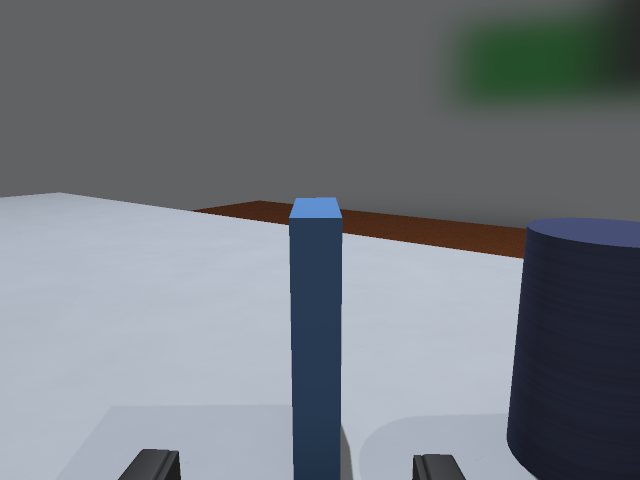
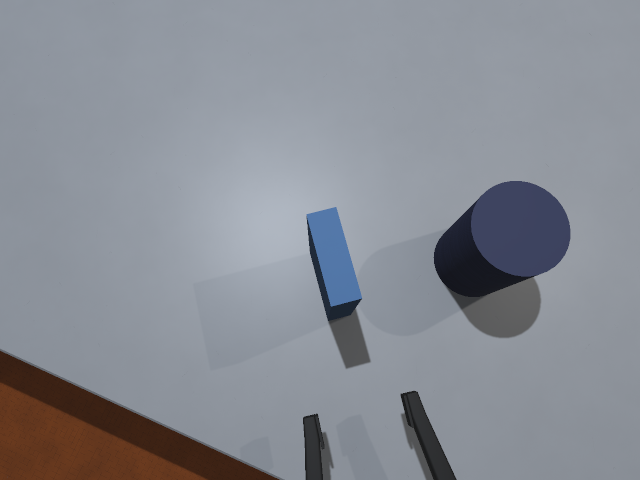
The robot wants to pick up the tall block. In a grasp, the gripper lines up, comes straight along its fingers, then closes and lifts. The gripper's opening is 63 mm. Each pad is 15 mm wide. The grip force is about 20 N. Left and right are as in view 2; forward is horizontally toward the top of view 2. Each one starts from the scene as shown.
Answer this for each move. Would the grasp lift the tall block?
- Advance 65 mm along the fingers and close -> No
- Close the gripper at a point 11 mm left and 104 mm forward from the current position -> Yes
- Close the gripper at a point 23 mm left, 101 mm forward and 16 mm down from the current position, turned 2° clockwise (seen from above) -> Yes
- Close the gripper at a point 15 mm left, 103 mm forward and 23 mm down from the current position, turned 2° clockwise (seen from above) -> Yes
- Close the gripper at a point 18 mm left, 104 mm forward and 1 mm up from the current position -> Yes
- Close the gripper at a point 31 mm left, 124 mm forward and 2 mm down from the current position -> Yes
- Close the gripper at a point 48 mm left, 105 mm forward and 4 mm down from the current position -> No
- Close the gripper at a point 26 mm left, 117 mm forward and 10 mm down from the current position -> Yes
